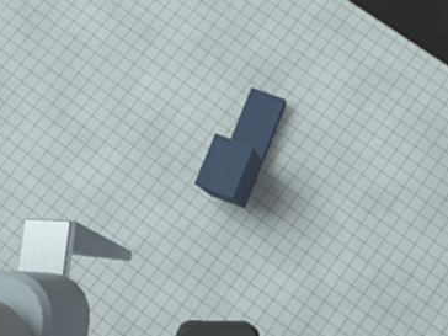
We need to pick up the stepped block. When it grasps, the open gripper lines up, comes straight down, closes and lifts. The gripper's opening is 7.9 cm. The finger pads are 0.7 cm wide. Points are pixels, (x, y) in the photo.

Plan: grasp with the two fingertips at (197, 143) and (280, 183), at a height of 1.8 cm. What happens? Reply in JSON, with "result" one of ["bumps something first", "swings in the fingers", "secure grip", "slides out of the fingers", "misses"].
{"result": "secure grip"}
